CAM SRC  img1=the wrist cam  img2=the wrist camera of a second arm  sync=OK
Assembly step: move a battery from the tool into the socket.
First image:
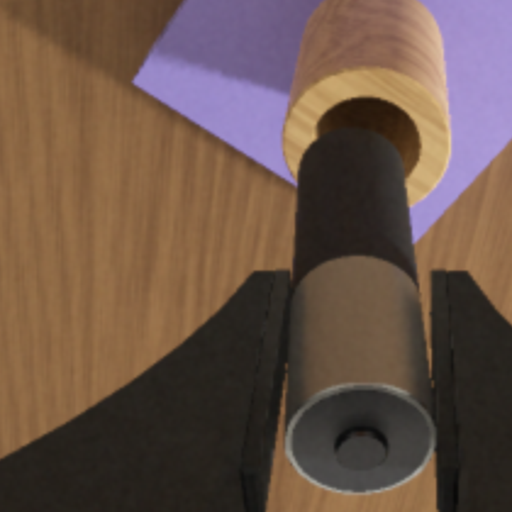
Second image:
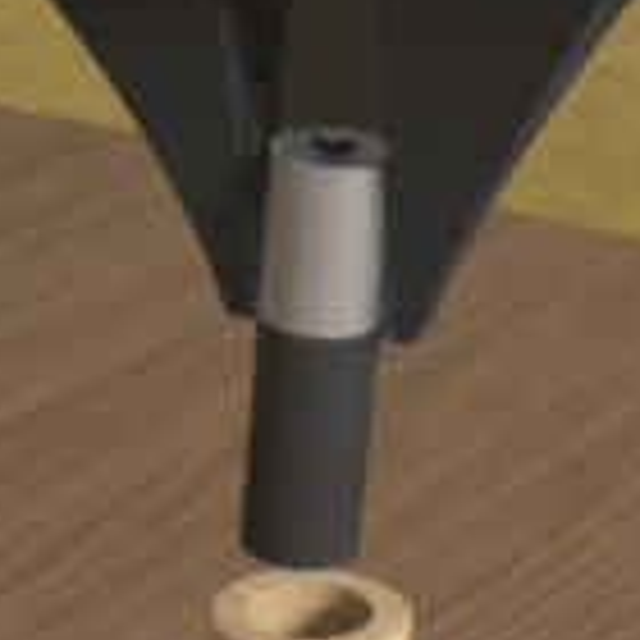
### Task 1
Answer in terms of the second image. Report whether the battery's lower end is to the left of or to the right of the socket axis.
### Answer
left

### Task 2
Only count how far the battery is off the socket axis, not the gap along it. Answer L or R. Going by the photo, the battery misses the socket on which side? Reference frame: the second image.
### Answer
L

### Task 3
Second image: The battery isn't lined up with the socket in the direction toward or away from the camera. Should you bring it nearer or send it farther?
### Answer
Nearer

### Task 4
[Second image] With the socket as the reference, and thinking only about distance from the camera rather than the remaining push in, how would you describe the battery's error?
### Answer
Further from the camera than the target

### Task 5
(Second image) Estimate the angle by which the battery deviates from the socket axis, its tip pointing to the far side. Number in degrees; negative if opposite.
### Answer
+1

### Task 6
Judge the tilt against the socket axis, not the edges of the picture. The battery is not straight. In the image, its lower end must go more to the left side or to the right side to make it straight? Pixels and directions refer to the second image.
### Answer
right

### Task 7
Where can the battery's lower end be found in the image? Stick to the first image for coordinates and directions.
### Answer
(351, 173)

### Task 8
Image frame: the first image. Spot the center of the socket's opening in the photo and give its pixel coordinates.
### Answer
(366, 146)

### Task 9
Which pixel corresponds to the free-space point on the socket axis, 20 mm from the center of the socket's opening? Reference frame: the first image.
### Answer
(361, 222)

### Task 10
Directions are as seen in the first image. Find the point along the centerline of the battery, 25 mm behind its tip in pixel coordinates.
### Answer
(355, 283)

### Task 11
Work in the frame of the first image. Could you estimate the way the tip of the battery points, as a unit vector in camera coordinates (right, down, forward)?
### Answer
[-0.06, -0.54, 0.84]

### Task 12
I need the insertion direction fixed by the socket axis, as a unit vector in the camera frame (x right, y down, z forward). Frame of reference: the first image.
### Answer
[0.00, -0.54, 0.84]

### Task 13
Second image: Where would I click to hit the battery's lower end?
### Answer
(298, 545)

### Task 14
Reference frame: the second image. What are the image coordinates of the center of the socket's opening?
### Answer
(310, 610)

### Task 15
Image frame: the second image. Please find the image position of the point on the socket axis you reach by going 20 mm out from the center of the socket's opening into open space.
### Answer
(314, 458)

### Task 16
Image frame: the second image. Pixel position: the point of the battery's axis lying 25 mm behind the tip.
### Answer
(316, 353)

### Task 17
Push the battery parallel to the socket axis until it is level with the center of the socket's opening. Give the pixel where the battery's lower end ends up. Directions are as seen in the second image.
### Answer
(297, 606)

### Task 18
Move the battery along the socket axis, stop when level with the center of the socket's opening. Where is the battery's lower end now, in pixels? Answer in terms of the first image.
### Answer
(353, 144)
